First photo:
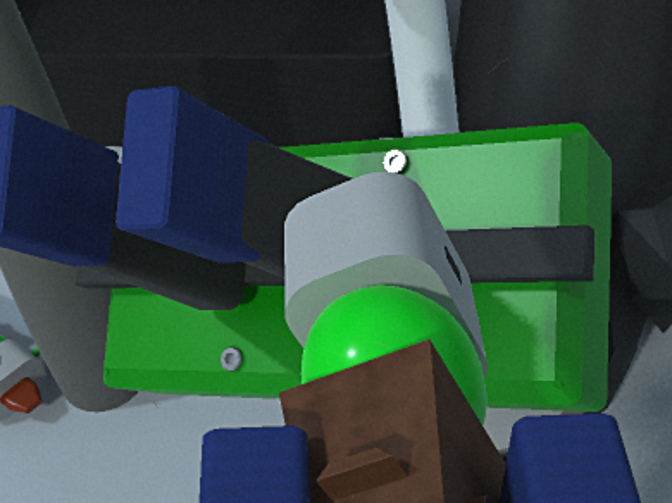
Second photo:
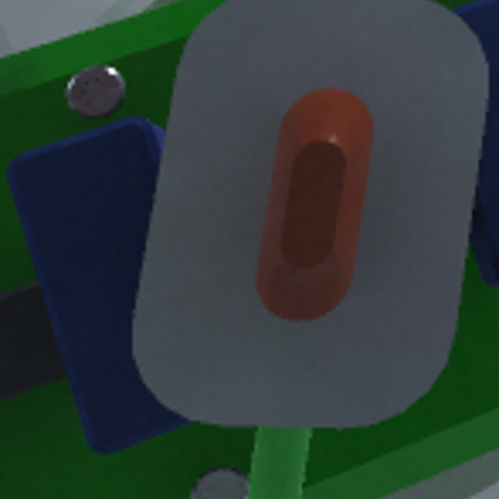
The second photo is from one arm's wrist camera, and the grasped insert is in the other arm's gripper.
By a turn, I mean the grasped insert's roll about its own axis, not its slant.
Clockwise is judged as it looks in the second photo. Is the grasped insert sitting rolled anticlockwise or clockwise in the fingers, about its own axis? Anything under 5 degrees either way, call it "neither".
Clockwise

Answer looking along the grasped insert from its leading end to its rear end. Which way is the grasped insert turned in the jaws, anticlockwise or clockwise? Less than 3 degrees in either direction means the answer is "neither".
Clockwise

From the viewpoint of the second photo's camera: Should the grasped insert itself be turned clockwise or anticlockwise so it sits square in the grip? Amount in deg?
Anticlockwise, 25 degrees
